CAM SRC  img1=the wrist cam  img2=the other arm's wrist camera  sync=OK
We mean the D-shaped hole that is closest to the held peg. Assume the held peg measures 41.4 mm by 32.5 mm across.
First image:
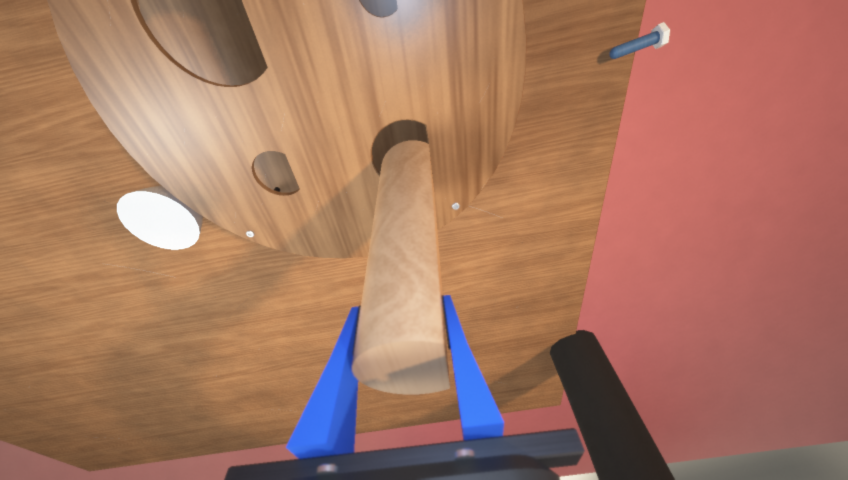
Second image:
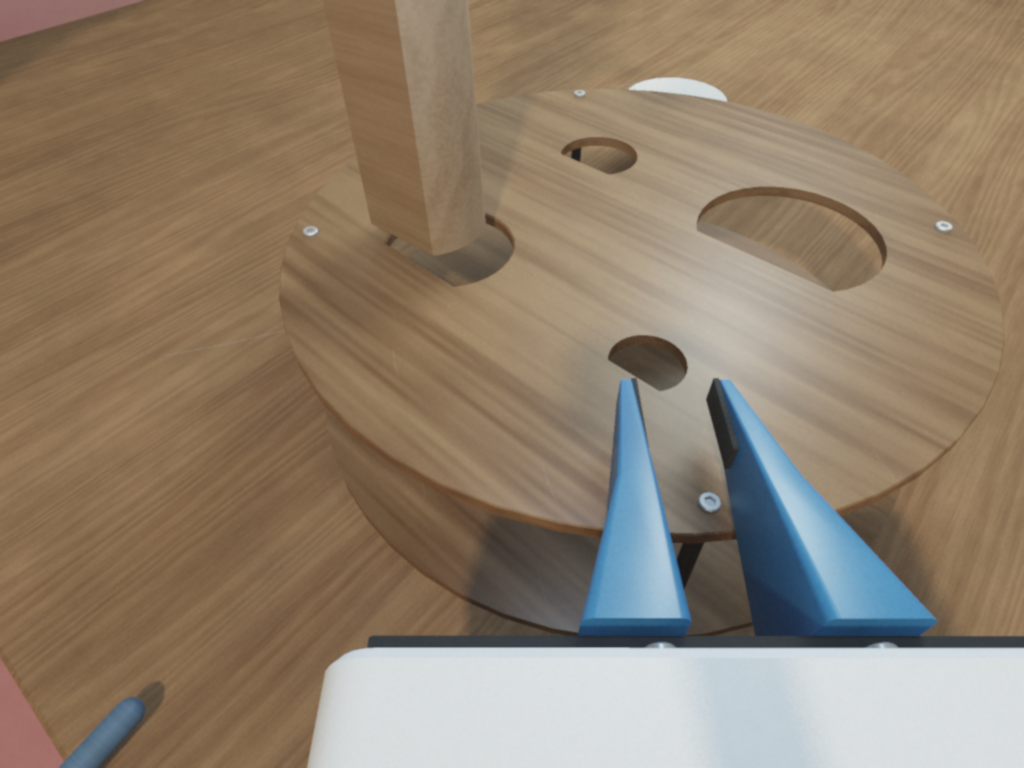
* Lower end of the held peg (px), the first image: (413, 170)
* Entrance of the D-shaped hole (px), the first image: (407, 156)
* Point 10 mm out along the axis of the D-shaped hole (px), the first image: (407, 163)
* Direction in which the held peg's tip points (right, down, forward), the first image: [-0.02, -0.69, 0.73]
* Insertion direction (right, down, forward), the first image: [-0.06, -0.63, 0.78]
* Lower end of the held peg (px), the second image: (426, 225)
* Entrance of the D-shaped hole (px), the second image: (448, 245)
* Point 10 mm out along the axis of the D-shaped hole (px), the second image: (445, 220)
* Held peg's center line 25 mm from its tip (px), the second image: (416, 156)
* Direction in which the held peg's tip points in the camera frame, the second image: [0.04, 0.73, 0.68]
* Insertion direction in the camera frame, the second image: [0.02, 0.67, 0.74]
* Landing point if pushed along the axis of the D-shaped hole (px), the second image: (429, 240)
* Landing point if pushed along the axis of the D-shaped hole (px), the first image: (413, 166)

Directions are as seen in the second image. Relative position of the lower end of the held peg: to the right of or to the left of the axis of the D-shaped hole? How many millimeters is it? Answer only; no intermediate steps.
7 mm left

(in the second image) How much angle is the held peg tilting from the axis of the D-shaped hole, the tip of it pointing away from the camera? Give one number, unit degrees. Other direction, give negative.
-5

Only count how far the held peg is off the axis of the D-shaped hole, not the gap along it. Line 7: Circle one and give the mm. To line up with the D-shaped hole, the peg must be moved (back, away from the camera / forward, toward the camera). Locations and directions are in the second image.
Forward, toward the camera, 4 mm
